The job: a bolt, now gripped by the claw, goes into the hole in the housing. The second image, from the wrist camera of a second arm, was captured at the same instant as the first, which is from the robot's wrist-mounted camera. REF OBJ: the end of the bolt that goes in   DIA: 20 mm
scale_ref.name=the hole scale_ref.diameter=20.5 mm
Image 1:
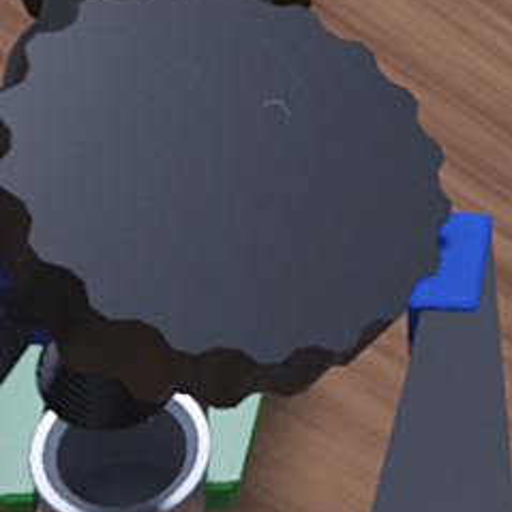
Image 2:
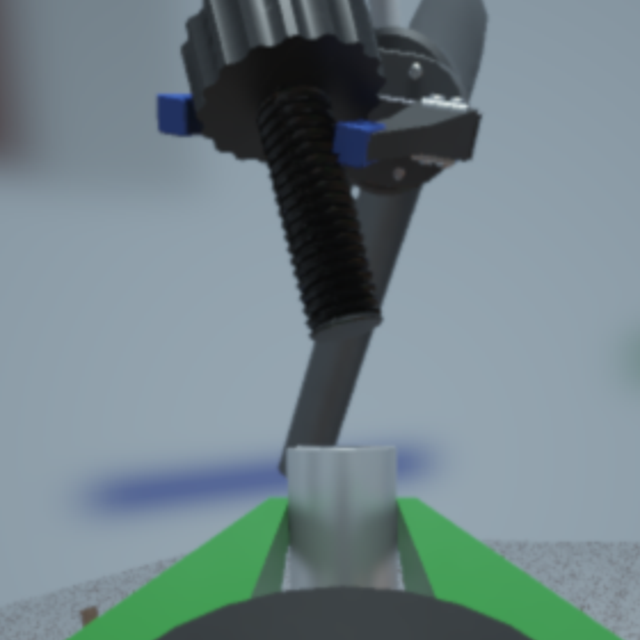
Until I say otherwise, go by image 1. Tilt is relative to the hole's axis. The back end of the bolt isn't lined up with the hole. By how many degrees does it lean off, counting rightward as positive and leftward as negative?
+12.3°
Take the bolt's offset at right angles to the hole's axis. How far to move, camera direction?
2.6 mm toward the camera.
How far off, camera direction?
2.6 mm too far from the camera.
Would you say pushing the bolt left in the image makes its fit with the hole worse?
Yes
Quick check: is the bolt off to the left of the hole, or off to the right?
It's off to the left.
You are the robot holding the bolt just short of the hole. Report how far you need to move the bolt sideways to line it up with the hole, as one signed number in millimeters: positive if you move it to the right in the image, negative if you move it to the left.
+1.6 mm
